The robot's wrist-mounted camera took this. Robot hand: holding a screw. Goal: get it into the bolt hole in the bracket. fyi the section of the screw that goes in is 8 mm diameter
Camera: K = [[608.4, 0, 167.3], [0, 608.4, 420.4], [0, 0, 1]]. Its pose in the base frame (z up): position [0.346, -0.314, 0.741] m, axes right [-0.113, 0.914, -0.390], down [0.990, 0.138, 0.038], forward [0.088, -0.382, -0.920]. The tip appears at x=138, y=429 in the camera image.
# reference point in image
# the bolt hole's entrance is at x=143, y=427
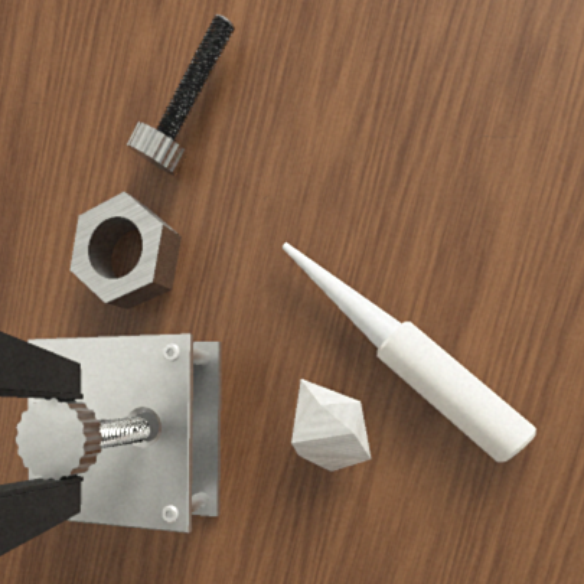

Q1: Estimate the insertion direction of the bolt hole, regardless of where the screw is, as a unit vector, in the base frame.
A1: [0.00, 0.00, -1.00]
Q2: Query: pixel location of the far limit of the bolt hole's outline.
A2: x=129, y=428
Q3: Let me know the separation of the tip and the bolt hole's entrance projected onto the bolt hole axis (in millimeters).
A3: 3.3 mm
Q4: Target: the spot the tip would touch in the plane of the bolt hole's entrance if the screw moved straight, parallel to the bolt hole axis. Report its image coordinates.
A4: x=143, y=429
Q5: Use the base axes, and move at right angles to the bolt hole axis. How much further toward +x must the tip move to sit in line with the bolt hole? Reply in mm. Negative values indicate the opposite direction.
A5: -0.5
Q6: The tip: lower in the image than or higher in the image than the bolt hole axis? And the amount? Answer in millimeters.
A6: lower, 0.6 mm
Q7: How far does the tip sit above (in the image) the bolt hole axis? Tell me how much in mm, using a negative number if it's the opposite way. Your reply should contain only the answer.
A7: -0.6
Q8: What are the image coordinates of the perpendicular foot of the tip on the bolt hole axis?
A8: x=138, y=427
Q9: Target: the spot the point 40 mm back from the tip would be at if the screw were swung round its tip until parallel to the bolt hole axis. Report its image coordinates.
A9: x=67, y=437
